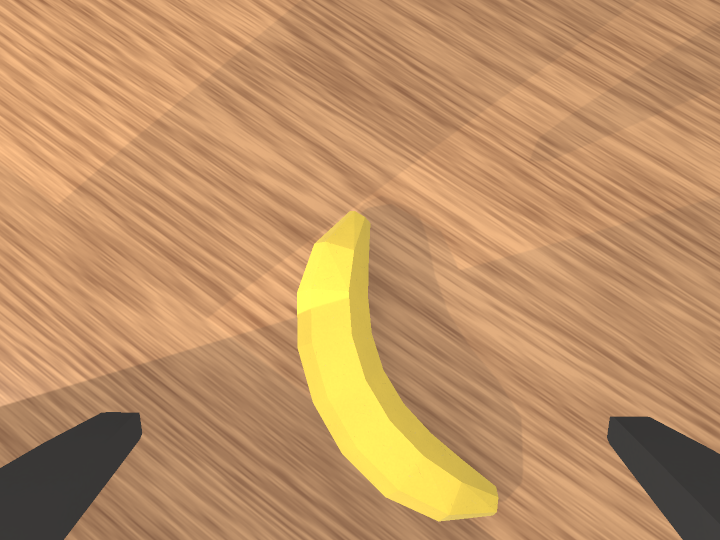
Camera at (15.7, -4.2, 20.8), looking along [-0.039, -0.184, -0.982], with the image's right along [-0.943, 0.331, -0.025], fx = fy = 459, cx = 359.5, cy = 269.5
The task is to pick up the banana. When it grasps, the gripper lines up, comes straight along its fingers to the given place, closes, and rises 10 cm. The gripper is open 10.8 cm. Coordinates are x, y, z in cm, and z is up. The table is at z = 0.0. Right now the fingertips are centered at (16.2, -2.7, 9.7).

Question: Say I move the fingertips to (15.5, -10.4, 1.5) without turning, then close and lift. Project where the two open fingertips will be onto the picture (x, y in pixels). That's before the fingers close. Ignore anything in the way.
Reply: (205, 220) and (452, 219)

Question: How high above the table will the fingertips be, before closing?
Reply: 1.5 cm

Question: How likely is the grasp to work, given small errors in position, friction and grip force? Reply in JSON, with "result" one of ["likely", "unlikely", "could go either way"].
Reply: {"result": "unlikely"}
